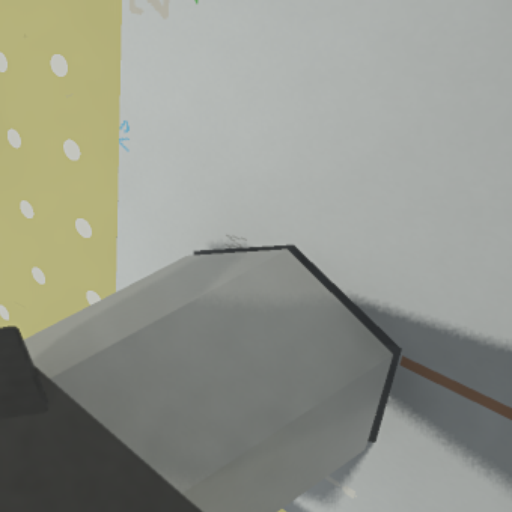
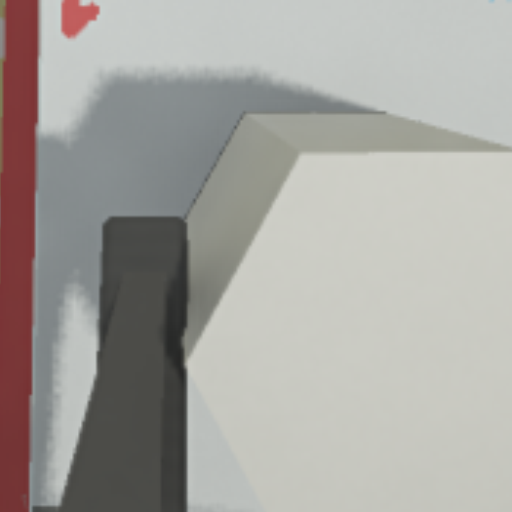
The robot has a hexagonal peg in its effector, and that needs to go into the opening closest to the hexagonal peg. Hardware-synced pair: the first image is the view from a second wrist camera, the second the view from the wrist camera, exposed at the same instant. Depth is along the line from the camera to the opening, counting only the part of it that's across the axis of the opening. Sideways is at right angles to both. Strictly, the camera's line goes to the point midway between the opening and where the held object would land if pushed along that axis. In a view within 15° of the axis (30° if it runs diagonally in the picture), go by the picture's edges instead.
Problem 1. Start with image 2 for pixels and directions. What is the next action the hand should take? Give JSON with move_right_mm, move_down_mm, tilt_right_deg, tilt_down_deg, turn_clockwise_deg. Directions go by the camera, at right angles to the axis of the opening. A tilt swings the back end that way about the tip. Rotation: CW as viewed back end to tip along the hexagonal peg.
{"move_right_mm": 0.0, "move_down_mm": 0.0, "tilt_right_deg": -2, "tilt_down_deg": 0, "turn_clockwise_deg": 0}
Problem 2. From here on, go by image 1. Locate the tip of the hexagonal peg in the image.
[269, 345]
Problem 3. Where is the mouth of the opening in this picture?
[277, 339]
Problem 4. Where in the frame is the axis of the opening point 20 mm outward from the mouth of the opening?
[175, 403]
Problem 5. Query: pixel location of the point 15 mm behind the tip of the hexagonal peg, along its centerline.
[194, 390]
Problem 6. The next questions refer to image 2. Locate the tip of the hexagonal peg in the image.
[317, 240]
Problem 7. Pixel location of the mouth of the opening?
[316, 238]
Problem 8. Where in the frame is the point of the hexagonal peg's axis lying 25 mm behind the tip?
[347, 275]
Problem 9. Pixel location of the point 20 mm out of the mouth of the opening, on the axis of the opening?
[332, 263]
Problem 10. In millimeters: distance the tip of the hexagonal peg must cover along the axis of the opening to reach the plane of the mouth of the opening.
2 mm
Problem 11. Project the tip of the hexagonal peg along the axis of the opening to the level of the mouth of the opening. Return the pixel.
[316, 238]
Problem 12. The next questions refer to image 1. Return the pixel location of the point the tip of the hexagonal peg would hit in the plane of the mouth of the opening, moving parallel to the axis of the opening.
[277, 339]
